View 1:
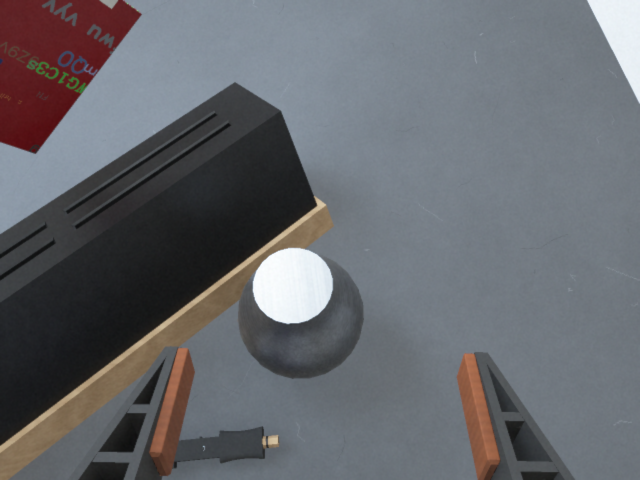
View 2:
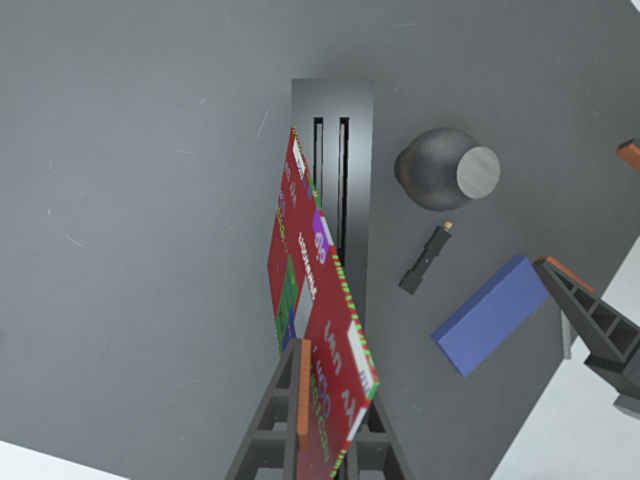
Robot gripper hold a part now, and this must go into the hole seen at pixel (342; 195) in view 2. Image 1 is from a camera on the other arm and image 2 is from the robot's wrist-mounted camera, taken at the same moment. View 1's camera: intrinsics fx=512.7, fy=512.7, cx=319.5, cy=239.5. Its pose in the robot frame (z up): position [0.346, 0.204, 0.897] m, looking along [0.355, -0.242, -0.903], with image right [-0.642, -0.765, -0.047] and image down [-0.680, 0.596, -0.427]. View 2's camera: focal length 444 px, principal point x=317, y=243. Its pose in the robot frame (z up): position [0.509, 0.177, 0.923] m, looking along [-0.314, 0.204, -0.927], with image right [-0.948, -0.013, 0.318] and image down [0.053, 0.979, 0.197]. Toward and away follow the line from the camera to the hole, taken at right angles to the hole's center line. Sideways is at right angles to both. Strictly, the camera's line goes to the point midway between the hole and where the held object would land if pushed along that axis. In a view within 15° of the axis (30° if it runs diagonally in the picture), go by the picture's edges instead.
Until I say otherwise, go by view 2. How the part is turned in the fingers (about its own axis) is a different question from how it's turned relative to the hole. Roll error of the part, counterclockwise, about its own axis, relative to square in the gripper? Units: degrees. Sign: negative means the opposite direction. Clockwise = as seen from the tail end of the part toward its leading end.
-12
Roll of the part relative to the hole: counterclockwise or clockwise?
Clockwise
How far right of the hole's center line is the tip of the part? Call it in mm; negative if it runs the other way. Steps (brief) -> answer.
Leading end at x=278, y=203, hole at x=342, y=195
Gap along the axis ≈ 23.3 mm
Pushed straight in, it lands at x=285, y=196
Its miss has a component of 57.4 px left
Scale that way ≈ 2.66 px/mm
Offset = 57.4 / 2.66 = 21.6 mm
Answer: -21.6
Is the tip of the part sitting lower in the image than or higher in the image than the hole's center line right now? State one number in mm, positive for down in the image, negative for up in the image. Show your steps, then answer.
Leading end at x=278, y=203, hole at x=342, y=195
Gap along the axis ≈ 23.3 mm
Pushed straight in, it lands at x=285, y=196
Its miss has a component of 0.9 px down in the image
Scale that way ≈ 2.66 px/mm
Offset = 0.9 / 2.66 = 0.3 mm
Answer: +0.3
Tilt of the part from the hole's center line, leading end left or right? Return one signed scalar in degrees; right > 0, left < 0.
-11
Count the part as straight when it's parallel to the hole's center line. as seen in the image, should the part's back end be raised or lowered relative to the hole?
it should be raised.
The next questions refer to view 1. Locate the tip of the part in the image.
x=86, y=86
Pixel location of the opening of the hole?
x=155, y=172
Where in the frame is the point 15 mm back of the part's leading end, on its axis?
x=39, y=62
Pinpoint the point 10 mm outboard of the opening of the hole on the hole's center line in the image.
x=138, y=147
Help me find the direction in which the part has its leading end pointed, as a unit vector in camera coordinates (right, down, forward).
[0.46, 0.17, 0.87]
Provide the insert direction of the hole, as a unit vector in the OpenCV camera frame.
[0.26, 0.63, 0.73]
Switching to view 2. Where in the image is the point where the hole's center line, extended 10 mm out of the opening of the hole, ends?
x=343, y=198
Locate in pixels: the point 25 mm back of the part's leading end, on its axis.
x=289, y=252
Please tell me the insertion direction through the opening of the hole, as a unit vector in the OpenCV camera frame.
[0.02, -0.20, 0.98]
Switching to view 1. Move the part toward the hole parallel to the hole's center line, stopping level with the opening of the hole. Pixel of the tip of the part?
x=128, y=146
